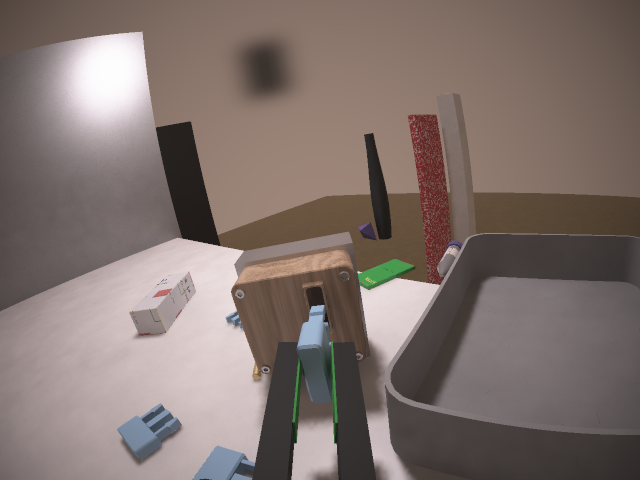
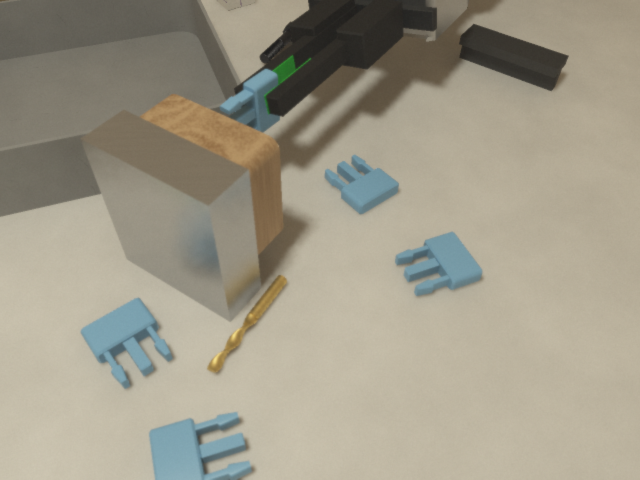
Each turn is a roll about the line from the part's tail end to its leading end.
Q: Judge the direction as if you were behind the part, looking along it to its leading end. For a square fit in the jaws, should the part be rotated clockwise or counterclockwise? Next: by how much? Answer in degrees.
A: Clockwise, 10 degrees
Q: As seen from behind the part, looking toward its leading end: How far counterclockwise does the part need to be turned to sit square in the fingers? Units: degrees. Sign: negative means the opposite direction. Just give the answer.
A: -10
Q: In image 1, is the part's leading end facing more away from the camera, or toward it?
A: Away
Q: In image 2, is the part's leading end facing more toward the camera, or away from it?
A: Toward
